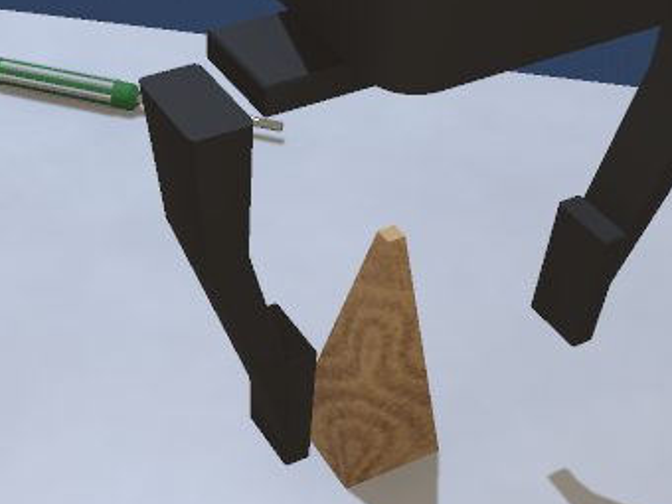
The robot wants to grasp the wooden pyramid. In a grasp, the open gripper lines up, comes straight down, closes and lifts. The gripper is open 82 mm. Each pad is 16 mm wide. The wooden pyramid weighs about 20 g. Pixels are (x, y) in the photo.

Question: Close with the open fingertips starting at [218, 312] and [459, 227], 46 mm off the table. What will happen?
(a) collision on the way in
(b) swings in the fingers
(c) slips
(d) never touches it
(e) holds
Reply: d
